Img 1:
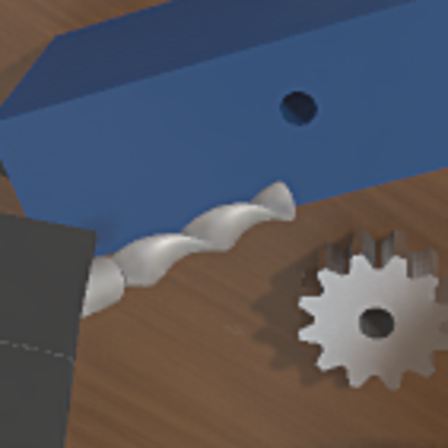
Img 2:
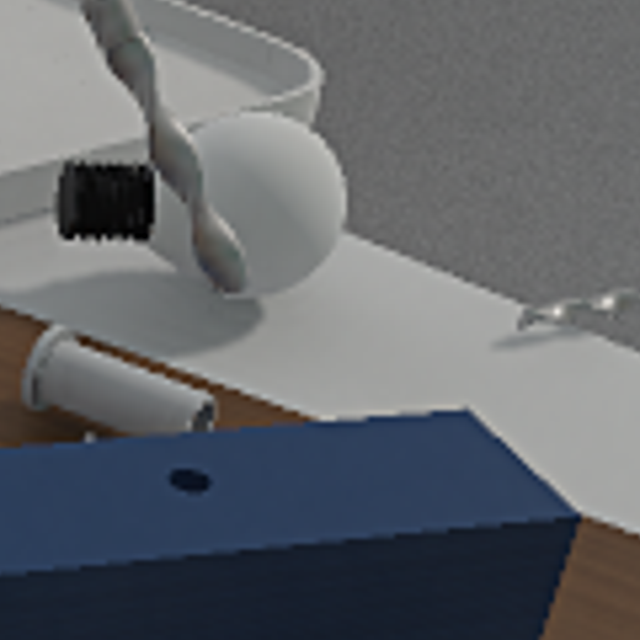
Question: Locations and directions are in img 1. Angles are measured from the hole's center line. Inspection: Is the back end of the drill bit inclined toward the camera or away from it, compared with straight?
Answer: The back end is inclined 2° toward the camera.
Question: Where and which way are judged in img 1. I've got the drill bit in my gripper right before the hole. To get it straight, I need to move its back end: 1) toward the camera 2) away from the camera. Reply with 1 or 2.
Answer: 2
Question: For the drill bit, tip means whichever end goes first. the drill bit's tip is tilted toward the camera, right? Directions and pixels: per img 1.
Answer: no
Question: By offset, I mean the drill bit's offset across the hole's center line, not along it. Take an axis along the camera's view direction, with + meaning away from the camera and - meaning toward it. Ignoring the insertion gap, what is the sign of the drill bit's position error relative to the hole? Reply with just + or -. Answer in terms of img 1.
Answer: +
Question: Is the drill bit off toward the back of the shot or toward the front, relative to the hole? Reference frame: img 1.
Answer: Toward the back
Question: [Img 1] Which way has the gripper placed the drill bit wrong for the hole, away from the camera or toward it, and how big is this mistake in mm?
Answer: Away from the camera, 0.9 mm.
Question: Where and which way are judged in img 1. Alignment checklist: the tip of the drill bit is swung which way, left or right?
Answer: right
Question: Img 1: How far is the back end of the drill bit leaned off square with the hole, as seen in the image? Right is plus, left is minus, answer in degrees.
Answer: -32°
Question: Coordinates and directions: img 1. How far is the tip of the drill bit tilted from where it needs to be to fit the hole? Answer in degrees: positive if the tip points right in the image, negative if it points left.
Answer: +32°
